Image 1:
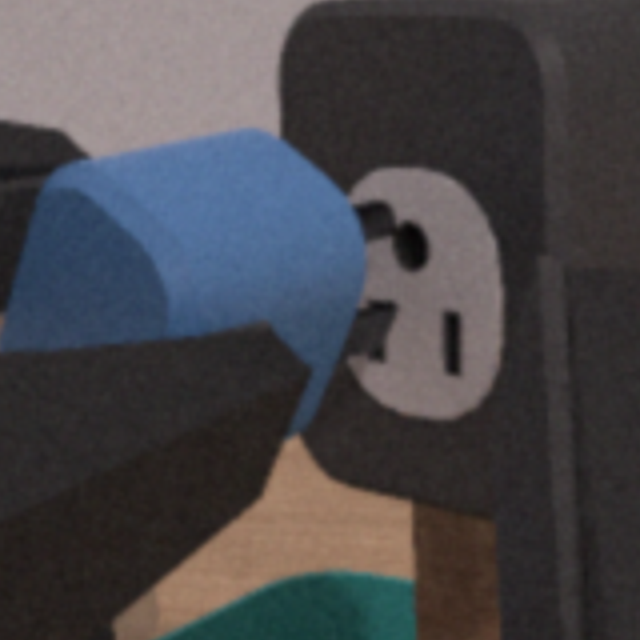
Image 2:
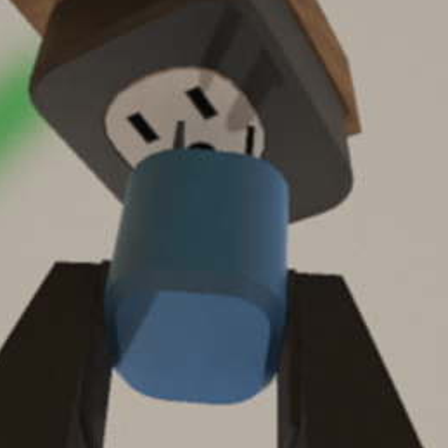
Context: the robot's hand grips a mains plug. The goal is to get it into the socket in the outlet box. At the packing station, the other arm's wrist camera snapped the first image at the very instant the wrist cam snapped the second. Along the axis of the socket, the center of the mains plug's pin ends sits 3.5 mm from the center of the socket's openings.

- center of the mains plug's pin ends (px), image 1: (368, 258)
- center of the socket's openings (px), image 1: (412, 295)
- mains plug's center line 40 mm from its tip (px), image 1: (117, 327)
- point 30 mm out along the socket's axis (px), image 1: (223, 337)
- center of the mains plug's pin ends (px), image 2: (214, 154)
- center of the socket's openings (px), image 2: (185, 133)
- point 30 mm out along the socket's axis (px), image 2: (179, 252)
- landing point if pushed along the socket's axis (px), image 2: (214, 142)
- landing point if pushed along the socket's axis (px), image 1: (388, 254)
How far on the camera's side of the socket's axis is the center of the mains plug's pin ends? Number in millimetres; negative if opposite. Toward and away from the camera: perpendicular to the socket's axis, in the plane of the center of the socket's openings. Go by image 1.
-3
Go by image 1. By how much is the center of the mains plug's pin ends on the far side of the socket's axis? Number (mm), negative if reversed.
+3
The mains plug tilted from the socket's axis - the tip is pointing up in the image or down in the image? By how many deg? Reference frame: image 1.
up, 3 degrees
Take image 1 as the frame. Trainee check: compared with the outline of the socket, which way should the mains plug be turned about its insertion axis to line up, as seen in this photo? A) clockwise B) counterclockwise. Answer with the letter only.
B
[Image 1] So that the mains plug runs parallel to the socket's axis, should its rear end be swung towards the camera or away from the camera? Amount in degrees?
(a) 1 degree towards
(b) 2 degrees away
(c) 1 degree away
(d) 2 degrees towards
b
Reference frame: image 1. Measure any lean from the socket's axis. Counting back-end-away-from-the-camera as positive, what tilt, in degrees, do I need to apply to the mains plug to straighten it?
2 degrees
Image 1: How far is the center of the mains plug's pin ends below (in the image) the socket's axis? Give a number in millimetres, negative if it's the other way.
-5
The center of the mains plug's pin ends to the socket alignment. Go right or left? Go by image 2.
left
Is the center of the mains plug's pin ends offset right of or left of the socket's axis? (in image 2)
right
